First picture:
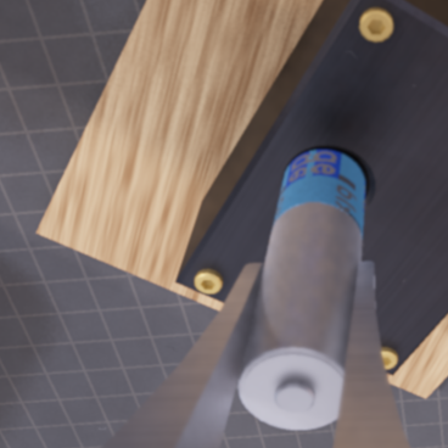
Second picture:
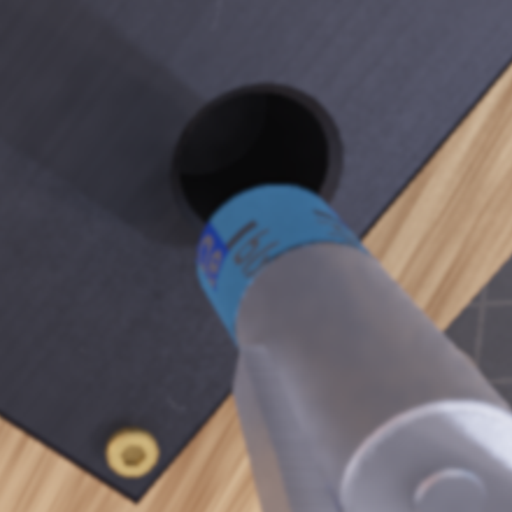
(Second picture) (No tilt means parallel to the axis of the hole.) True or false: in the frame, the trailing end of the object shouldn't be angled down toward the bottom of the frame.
True

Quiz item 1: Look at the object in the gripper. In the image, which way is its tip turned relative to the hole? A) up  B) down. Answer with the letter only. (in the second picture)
A

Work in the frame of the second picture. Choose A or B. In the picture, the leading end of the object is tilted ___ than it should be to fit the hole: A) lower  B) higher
B

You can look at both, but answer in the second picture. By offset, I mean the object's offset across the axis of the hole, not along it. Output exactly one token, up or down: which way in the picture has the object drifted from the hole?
down

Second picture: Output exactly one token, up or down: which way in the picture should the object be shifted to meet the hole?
up

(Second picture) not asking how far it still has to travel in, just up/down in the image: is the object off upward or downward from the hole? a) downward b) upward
a
